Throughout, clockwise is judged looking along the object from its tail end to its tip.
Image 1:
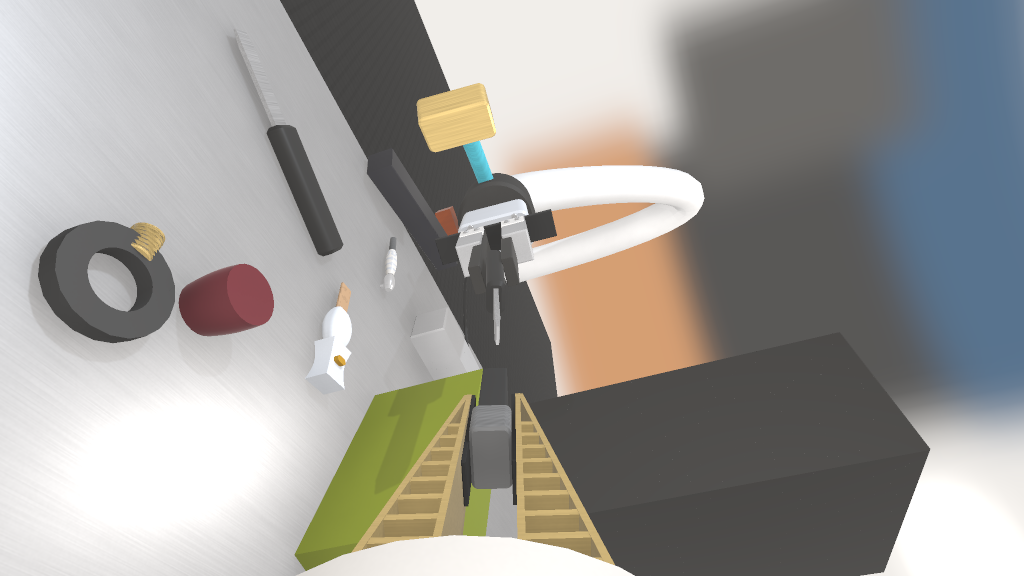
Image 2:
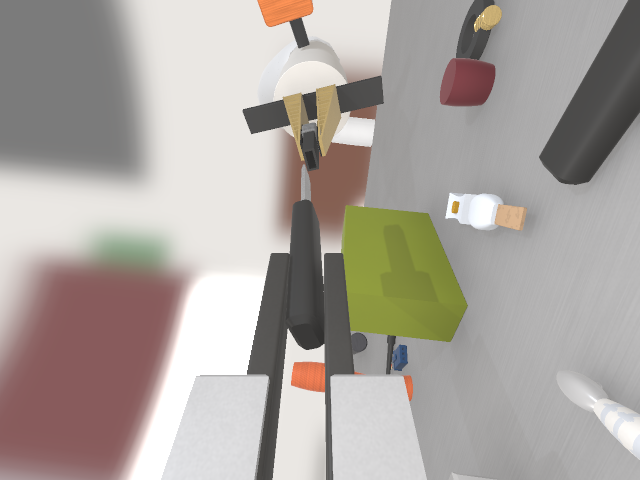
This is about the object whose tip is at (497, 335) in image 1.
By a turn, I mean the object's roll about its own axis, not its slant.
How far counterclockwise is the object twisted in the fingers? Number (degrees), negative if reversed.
16
